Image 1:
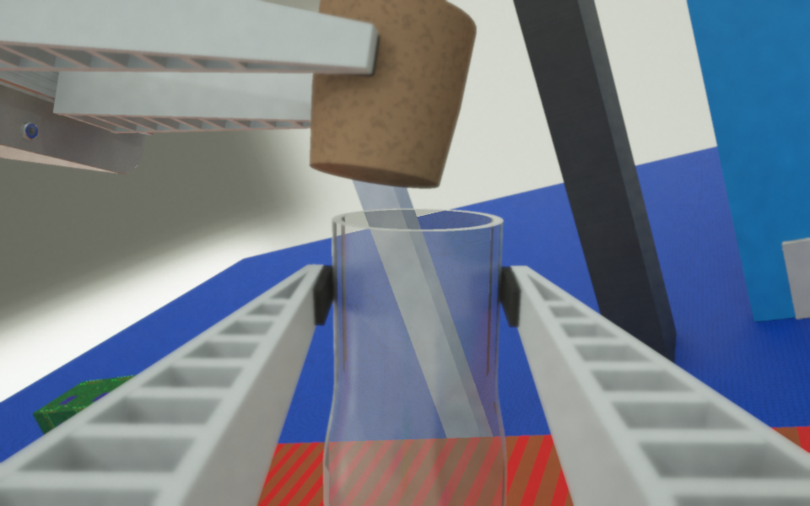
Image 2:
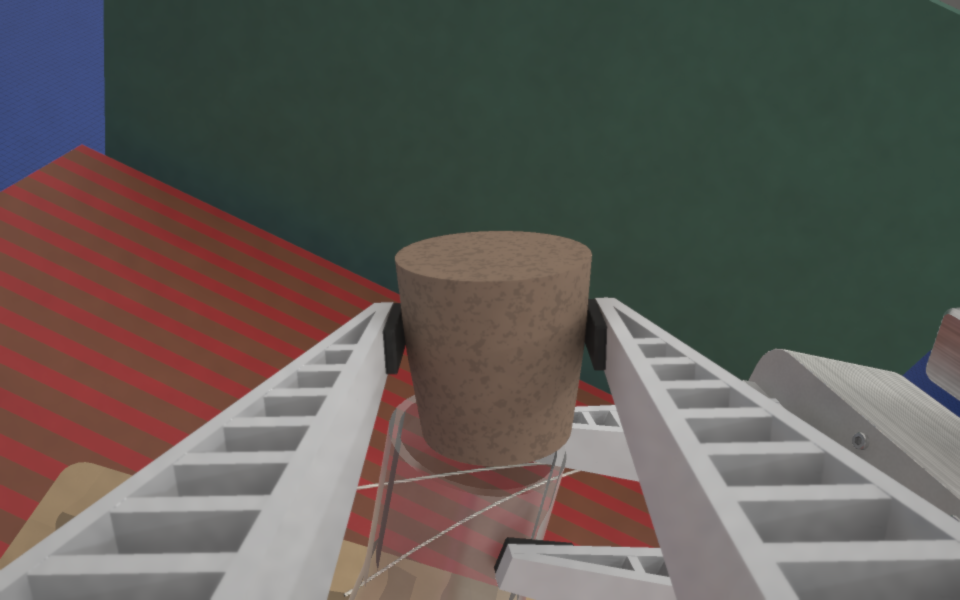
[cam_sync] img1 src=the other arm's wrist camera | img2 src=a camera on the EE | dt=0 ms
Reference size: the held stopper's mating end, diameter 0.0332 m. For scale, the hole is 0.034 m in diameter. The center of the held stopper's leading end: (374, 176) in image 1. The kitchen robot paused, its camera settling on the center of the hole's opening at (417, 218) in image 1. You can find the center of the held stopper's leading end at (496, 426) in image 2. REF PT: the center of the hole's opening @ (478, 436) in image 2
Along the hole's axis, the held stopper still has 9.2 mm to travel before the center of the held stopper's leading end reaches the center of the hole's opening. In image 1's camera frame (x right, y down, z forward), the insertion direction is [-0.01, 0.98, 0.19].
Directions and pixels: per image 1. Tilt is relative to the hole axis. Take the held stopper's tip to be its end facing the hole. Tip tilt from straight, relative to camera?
11° toward the camera.

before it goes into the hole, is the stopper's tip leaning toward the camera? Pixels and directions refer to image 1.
yes

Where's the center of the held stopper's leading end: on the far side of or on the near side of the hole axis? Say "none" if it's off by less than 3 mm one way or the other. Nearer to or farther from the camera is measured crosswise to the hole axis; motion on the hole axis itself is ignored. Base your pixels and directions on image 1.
none

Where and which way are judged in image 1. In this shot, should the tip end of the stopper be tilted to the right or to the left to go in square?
It should be tilted to the right.
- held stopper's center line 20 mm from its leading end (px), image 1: (388, 87)
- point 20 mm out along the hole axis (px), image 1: (418, 127)
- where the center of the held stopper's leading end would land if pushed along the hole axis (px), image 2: (487, 464)
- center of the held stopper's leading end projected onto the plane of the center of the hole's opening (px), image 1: (375, 217)

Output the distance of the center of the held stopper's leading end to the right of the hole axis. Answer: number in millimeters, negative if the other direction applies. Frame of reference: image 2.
3.1

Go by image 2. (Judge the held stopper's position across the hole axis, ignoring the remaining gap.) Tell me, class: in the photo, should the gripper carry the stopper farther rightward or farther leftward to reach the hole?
It should carry it farther leftward.
